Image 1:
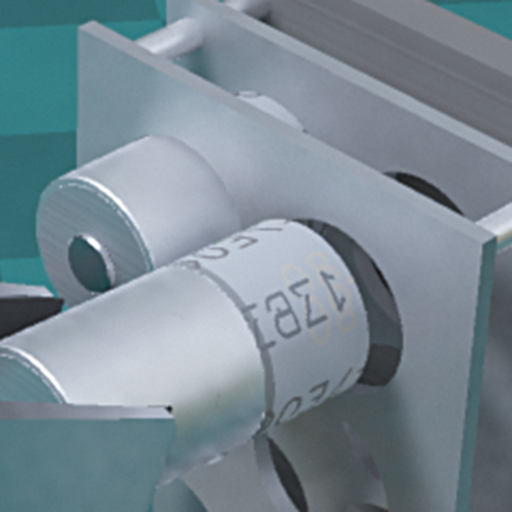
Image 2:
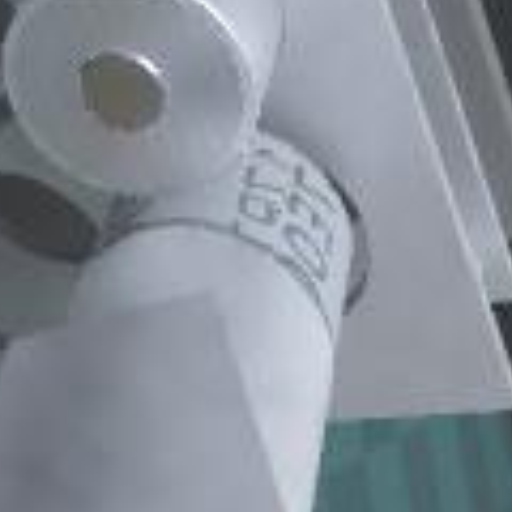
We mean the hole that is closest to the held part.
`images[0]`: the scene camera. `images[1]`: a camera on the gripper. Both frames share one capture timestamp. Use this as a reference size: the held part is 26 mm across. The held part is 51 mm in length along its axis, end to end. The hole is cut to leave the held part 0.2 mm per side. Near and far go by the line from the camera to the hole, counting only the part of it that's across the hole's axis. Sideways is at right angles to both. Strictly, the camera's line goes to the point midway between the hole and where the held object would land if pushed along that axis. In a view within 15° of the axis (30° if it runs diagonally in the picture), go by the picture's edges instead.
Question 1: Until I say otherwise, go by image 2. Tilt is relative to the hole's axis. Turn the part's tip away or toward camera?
toward
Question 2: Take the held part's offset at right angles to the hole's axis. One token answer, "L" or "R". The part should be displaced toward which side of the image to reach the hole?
R
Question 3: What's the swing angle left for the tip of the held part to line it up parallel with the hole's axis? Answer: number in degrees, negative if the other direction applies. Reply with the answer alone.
0
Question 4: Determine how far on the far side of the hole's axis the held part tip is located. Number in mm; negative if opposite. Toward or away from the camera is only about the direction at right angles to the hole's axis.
-2.5
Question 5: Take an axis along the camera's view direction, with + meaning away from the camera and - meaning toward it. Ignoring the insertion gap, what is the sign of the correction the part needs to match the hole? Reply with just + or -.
+
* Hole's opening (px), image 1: (331, 306)
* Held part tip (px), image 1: (303, 306)
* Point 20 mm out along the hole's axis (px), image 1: (229, 364)
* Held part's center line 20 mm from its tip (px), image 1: (197, 357)
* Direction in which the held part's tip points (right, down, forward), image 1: [0.75, -0.30, 0.59]
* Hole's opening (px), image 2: (249, 239)
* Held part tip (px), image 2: (232, 226)
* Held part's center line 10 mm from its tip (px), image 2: (216, 282)
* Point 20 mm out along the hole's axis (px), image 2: (216, 363)
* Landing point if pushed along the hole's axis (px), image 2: (235, 215)
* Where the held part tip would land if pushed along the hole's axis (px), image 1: (313, 300)
